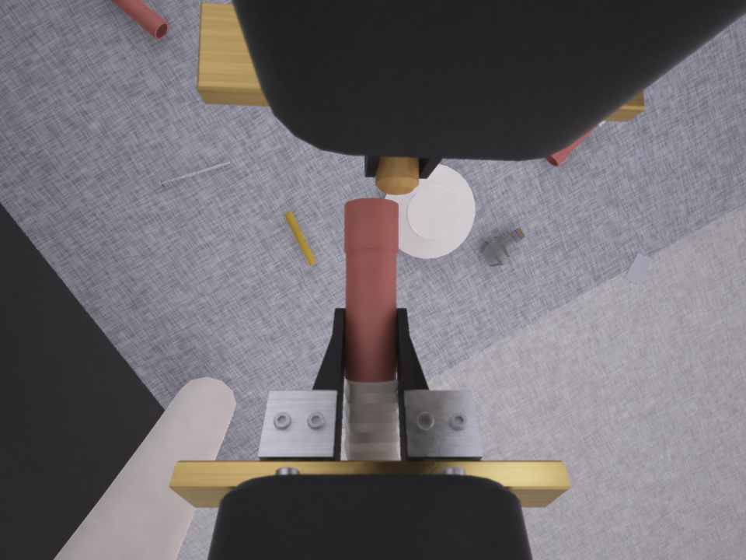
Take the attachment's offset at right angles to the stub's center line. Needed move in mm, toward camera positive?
6.3 mm

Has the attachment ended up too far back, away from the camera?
Yes

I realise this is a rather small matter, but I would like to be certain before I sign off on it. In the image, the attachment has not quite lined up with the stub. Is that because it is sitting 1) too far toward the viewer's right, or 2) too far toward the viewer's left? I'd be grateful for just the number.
2

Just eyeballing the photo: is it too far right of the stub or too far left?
It's too far left.
